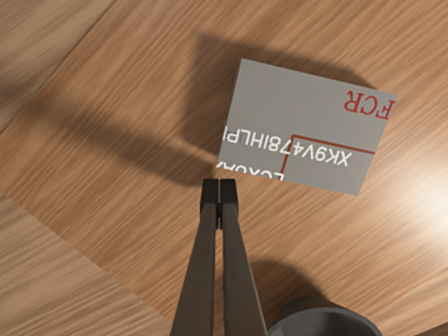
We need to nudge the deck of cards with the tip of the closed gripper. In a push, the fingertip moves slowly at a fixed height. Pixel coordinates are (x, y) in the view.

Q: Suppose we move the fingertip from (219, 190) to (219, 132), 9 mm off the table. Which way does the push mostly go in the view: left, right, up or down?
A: up

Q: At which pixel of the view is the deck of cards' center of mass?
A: (299, 128)

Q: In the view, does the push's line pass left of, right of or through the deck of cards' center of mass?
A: Left of it

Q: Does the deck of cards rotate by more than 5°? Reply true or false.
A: true
